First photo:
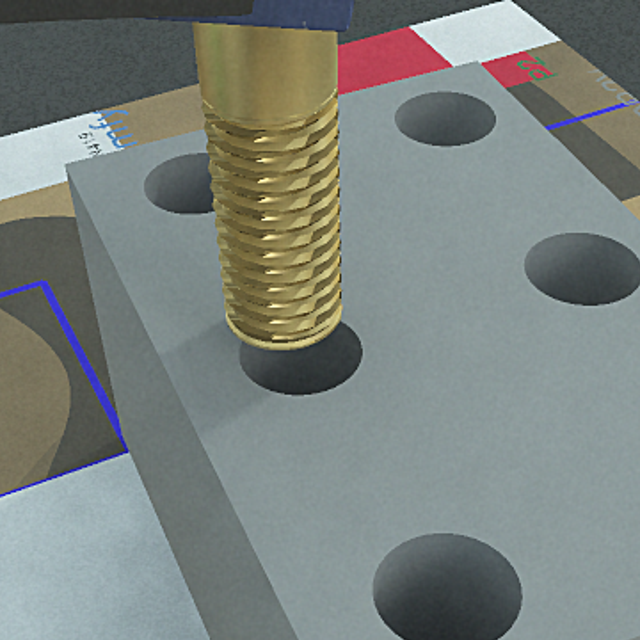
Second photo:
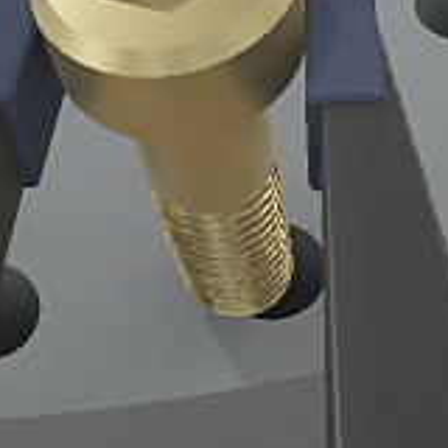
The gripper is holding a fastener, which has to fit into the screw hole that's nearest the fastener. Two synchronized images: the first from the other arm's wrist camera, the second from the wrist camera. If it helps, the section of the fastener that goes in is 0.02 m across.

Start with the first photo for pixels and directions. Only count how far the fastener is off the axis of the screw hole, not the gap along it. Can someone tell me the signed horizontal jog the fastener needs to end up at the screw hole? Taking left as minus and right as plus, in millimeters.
+2.5 mm
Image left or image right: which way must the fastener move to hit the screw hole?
Image right
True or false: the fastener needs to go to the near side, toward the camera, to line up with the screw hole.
True
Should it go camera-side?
Yes.
